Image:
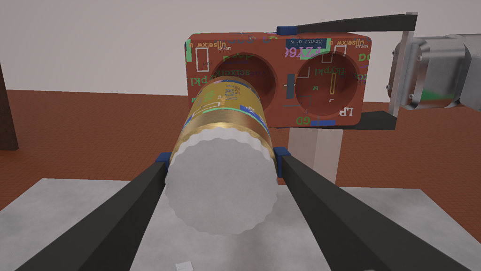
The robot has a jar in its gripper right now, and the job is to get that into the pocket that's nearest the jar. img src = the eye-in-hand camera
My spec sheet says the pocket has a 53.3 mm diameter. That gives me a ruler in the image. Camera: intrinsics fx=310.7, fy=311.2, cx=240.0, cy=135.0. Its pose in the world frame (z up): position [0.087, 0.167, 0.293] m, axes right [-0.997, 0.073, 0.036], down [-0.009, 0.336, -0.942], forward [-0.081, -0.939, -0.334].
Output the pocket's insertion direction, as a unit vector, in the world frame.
[0.00, -1.00, 0.05]
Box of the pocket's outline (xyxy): [211, 55, 276, 118]
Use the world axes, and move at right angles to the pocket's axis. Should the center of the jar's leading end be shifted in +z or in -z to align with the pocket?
+z
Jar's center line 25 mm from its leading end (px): (227, 119)
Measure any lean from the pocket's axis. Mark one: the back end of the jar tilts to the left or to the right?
left
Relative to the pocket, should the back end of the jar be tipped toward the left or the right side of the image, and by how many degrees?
Toward the right side, 3 degrees
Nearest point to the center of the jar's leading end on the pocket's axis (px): (246, 95)
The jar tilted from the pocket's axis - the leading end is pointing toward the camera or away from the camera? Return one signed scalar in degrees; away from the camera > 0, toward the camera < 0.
1
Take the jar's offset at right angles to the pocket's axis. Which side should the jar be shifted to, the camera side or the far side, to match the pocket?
The camera side, 7 mm.
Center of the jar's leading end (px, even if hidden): (228, 108)
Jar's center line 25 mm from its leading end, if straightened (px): (229, 119)
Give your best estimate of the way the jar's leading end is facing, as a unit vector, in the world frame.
[-0.06, -1.00, 0.05]
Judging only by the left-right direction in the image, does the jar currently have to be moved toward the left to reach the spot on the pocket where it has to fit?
No
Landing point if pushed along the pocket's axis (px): (227, 100)
